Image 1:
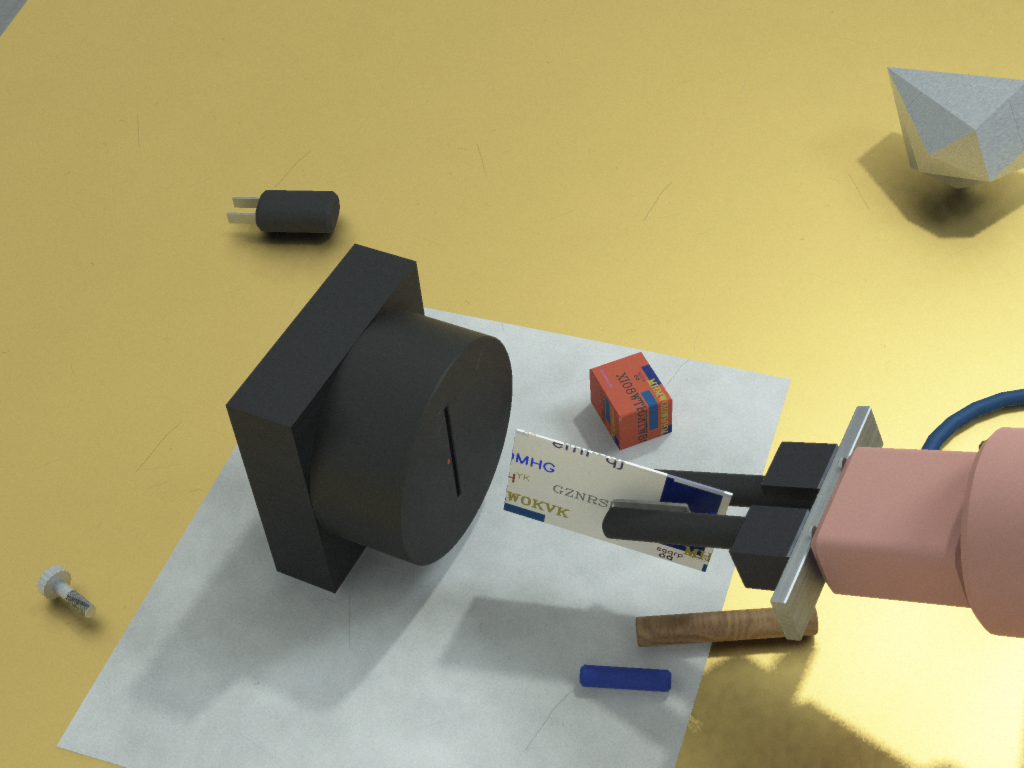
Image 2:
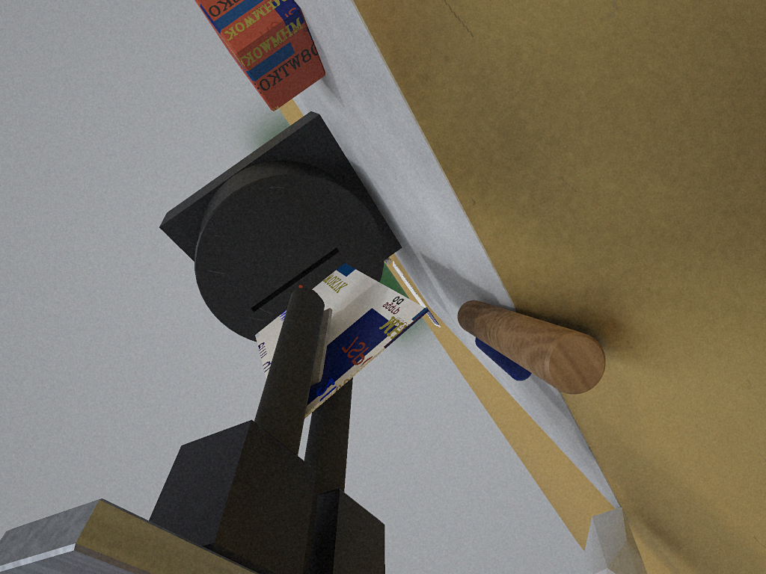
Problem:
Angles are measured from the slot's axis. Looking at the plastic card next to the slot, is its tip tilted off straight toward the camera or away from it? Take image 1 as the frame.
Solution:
Its tip is tilted off toward the camera.

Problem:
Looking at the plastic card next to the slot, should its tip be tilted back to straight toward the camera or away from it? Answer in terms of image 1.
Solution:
Its tip should be tilted back away from the camera.

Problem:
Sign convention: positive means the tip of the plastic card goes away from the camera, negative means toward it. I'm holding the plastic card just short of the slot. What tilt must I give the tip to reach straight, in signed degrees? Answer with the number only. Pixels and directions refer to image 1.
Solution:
13

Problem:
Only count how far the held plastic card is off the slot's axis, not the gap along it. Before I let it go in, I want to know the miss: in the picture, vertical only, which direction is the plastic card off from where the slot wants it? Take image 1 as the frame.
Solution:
Up

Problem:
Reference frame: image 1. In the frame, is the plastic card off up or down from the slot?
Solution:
up

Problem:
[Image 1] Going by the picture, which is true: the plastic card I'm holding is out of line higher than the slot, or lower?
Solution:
higher

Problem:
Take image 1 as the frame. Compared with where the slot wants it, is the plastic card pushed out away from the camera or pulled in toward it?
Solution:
Pushed out
